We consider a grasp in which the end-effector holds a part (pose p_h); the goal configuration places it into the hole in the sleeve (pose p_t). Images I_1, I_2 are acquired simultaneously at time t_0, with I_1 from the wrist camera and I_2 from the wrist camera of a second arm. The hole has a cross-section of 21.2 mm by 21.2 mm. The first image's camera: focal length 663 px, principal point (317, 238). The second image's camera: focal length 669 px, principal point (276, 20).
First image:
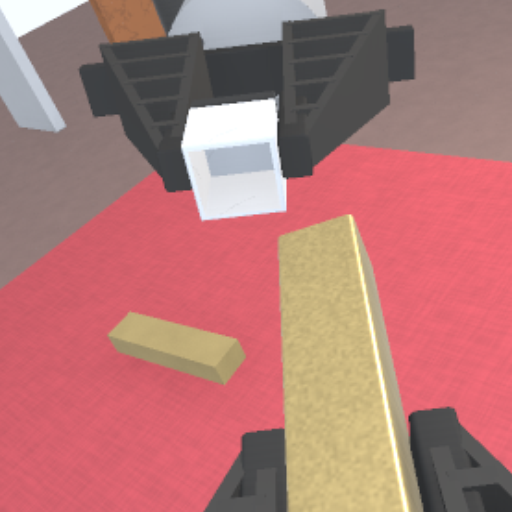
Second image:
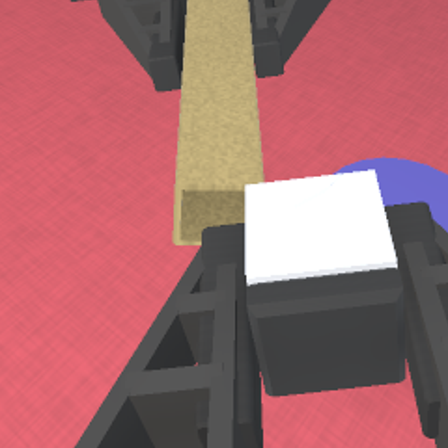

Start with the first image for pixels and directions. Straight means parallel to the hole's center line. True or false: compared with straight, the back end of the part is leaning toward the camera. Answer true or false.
true
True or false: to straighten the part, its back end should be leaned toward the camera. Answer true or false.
false
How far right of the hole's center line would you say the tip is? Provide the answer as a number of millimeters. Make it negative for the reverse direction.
23.6
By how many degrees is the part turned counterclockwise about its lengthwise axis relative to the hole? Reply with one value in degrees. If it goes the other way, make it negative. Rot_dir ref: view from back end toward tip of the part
13
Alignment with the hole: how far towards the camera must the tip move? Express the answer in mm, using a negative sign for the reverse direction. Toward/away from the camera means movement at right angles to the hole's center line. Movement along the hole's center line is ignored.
10.8
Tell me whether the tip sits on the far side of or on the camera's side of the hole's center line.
Far side
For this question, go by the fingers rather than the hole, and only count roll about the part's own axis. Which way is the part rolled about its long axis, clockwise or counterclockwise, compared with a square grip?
Counterclockwise
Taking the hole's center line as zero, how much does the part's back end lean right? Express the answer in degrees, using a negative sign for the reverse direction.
1
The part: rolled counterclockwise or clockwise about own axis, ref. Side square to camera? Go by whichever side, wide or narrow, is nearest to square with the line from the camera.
Counterclockwise
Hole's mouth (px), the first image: (236, 181)
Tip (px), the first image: (326, 254)
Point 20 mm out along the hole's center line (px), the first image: (231, 227)
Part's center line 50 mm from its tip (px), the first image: (346, 409)
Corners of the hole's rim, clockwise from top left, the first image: (187, 151), (269, 142), (281, 208), (205, 217)
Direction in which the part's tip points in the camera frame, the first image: [-0.07, -0.60, 0.80]
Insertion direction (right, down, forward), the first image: [-0.04, -0.63, 0.78]
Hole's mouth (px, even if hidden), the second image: (315, 221)
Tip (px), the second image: (217, 216)
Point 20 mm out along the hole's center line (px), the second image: (306, 151)
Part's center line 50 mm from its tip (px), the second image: (217, 82)
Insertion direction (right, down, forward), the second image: [0.05, 0.51, -0.86]
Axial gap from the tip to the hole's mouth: 17.5 mm
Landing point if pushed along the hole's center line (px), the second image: (215, 281)
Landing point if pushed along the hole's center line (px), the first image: (322, 213)
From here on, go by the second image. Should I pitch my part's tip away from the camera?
No.
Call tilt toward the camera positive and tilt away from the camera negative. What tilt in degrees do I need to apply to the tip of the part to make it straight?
+2°
